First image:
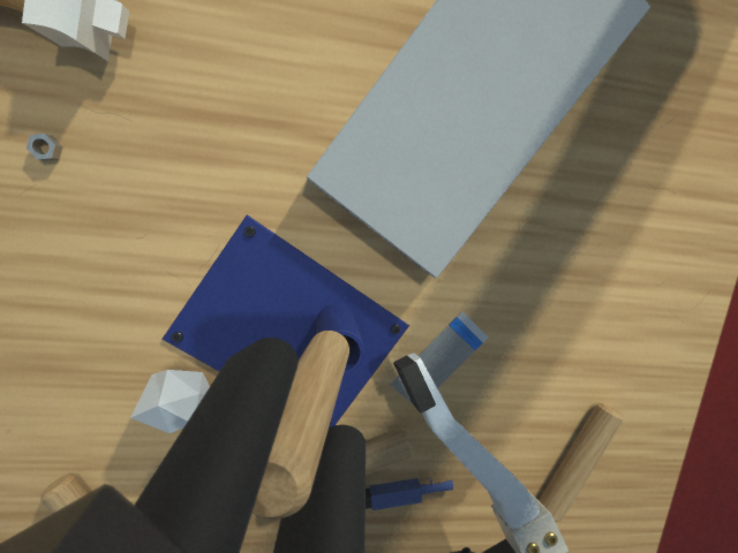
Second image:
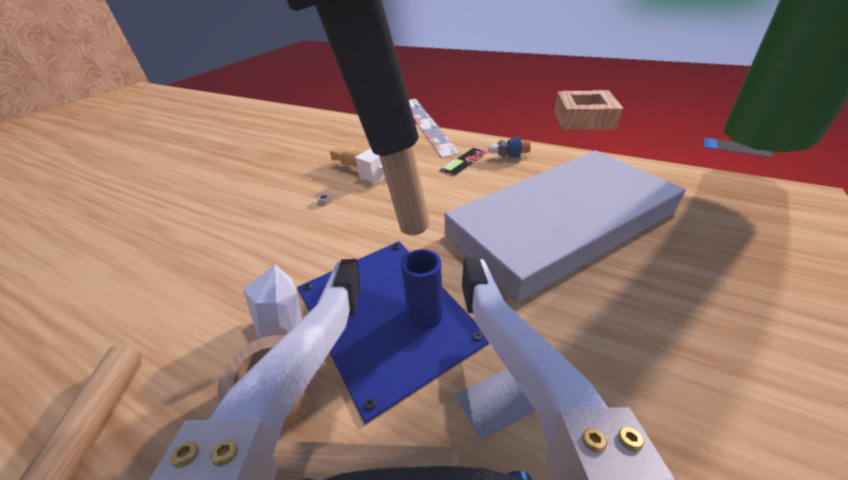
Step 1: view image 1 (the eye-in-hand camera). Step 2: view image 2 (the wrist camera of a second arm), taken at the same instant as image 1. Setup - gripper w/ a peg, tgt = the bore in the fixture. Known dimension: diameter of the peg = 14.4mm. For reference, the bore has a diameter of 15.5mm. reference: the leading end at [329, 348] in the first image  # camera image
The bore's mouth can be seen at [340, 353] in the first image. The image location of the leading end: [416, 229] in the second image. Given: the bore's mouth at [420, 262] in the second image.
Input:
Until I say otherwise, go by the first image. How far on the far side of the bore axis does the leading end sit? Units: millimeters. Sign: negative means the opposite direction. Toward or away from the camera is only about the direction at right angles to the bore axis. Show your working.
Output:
The first image: leading end at [329, 348], bore at [340, 353]
The second image: leading end at [416, 229], bore at [420, 262]
Let g be the gap along the axis, d the offset away from the first image's camera, and s the offset to the right in the first image
s ≈ -3.7 mm
In the first image it looks -2.5 mm out along the axis: 0.39 g + 0.92 d + 0.03 s = -2.5
In the second image it looks 15.4 mm out along the axis: 0.72 g - 0.66 d - 0.22 s = 15.4
Solving: g = 12.9 mm, d = -8.1 mm
=> -8.1
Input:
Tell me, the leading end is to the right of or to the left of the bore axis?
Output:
Left
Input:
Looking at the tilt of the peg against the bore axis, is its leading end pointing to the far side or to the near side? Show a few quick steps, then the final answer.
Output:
Leading end at [329, 348]
50 mm back along its center line: [298, 419]
If it were straight, that would be at [338, 429]
The difference has a component of 14.6 px to the near side
At about 3.88 px/mm, that's 14.6 / 3.88 = 3.8 mm
Its back end leans asin(3.8 / 50) = 4° that way, so its leading end points to the far side
=> Far side
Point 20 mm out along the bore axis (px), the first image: [344, 376]
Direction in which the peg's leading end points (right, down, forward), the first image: [0.04, -0.14, 0.99]
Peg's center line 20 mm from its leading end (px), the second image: [406, 191]
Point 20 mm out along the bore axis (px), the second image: [418, 229]
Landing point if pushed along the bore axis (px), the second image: [417, 249]
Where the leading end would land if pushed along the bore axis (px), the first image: [328, 335]
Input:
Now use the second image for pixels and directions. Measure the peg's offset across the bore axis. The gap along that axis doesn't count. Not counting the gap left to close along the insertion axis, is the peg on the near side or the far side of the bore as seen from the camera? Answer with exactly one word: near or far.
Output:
far
